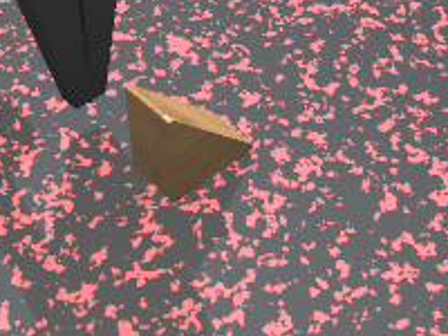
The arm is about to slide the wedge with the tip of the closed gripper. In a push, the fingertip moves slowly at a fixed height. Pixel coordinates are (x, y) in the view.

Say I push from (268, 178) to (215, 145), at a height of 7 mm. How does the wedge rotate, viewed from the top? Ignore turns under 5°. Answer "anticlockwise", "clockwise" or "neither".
anticlockwise
